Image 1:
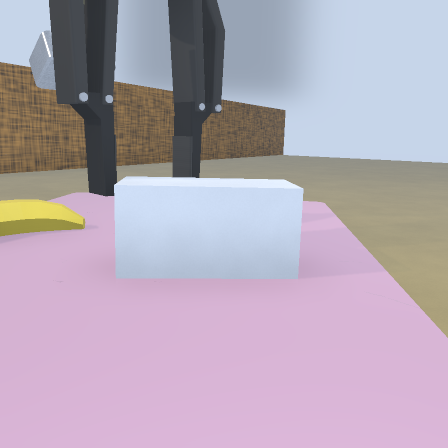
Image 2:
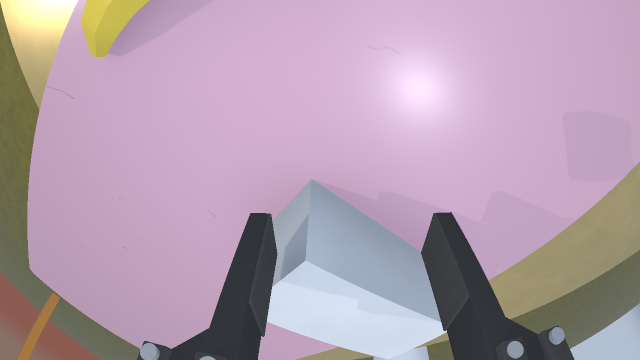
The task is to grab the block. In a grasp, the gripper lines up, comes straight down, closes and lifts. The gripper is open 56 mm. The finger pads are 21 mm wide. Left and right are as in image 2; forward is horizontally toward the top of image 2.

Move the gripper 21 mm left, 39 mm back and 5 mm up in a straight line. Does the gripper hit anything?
Yes
